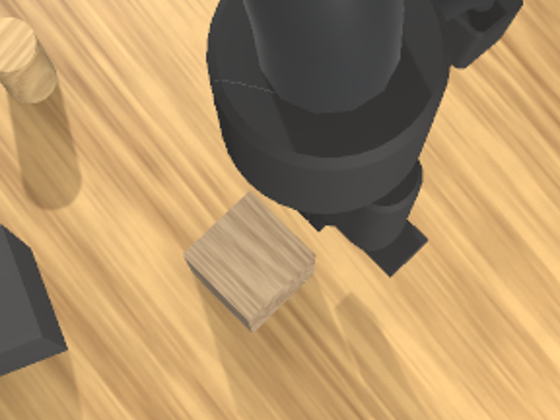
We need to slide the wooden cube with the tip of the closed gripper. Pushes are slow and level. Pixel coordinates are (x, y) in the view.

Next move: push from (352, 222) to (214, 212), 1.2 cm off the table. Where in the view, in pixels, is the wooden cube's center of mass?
(251, 264)

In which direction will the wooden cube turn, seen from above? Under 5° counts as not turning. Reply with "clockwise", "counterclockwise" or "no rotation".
counterclockwise
